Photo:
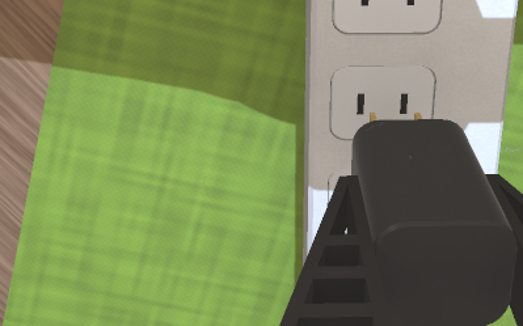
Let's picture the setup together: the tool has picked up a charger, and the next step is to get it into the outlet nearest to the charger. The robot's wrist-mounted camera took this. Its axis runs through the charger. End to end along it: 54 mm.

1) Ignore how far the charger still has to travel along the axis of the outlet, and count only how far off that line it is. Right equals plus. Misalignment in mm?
1.8 mm
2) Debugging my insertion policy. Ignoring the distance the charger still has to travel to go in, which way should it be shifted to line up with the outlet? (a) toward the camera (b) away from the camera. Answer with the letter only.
a
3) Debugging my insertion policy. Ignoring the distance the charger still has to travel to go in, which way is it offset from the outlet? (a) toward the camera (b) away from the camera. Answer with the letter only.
b
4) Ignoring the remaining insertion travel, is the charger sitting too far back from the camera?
Yes.
